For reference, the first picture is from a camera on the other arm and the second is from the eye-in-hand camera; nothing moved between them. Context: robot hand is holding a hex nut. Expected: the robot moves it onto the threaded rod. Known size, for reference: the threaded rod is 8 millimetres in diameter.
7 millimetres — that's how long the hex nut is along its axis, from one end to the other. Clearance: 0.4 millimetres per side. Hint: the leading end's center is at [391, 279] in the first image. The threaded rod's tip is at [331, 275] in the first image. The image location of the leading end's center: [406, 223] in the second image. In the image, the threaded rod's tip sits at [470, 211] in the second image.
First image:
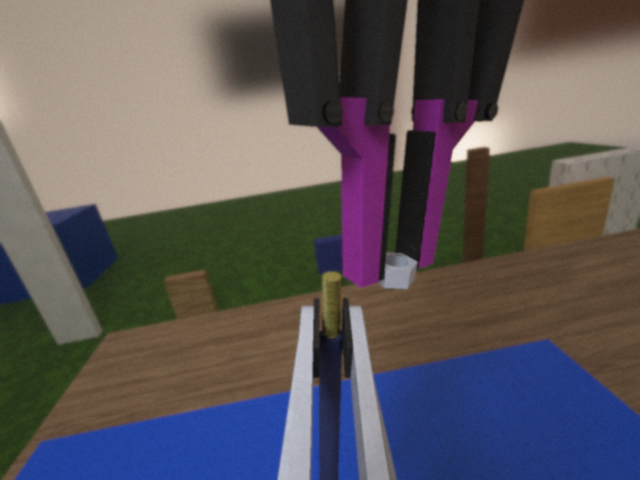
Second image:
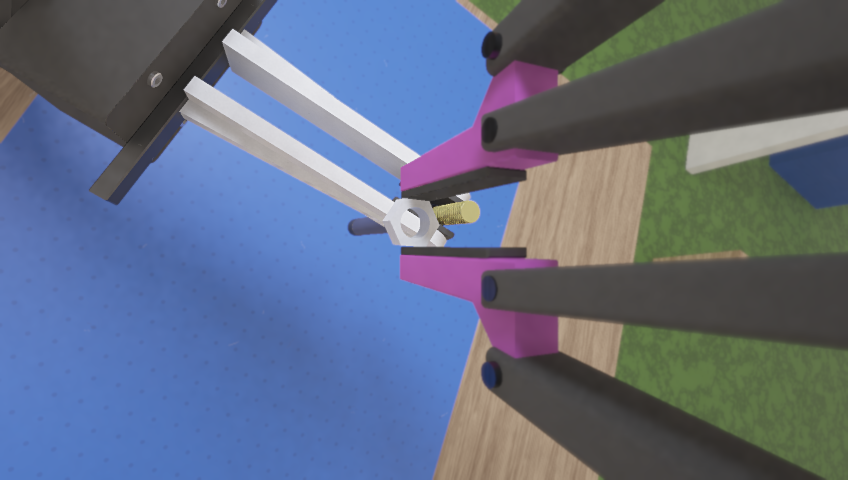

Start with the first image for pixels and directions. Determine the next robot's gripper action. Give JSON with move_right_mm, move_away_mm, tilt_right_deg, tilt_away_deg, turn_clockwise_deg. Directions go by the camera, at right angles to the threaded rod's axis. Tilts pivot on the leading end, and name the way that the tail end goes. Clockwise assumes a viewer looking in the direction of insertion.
{"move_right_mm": -21.8, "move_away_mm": 18.4, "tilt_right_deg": -3, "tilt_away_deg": 0, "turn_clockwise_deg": 0}
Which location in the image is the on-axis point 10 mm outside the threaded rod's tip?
[332, 253]
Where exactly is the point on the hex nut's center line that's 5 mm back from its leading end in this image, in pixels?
[393, 265]
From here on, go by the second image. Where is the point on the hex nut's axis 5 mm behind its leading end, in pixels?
[412, 223]
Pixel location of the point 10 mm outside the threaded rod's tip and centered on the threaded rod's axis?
[487, 209]
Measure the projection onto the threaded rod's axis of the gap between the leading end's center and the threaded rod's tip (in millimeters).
10.2 mm
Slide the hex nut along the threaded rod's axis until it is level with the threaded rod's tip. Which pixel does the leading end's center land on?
[393, 224]
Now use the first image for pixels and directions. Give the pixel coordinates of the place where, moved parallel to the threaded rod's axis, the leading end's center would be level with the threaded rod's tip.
[389, 305]
